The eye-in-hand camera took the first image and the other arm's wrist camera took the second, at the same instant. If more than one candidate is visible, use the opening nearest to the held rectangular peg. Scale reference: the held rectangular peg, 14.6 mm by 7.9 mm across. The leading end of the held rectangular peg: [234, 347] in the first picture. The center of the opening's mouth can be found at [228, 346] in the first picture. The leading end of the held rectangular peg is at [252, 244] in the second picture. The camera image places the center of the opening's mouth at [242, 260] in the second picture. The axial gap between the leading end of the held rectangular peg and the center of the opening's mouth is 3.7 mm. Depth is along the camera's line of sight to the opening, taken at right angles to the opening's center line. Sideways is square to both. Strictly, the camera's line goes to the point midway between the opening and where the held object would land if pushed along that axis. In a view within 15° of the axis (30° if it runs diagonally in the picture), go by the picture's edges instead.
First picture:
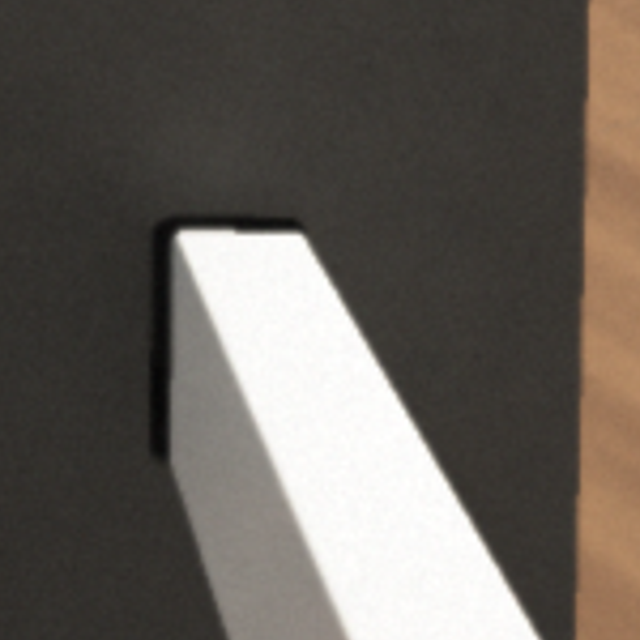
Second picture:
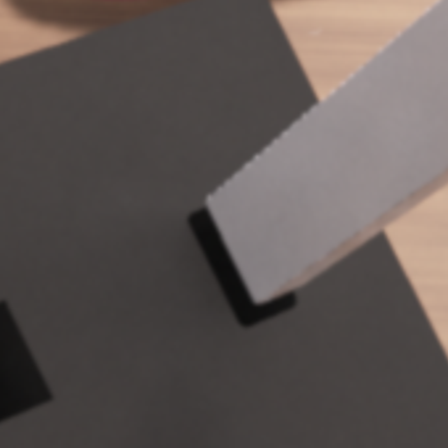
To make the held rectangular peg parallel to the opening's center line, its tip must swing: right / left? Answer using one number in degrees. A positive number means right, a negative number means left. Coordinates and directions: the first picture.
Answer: 0
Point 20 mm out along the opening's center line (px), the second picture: [314, 205]
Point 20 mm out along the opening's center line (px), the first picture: [267, 433]
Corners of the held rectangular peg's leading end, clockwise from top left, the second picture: [207, 205], [249, 188], [296, 283], [254, 301]
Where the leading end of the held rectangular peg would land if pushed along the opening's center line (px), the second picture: [239, 254]
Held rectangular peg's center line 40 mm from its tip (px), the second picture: [410, 122]
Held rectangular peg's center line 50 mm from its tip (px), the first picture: [350, 611]
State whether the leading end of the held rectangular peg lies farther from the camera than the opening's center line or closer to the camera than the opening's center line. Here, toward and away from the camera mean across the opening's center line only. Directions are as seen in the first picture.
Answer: Closer
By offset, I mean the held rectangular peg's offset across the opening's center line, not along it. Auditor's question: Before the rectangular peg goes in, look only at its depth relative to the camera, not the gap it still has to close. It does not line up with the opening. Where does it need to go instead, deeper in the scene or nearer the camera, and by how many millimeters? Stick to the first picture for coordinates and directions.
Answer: Deeper in the scene, 0.8 mm
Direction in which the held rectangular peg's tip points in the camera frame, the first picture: [0.01, -0.09, 1.00]
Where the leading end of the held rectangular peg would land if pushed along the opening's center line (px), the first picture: [228, 332]
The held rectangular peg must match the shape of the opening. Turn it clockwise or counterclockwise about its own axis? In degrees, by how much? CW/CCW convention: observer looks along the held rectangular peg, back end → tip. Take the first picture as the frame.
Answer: 0 degrees
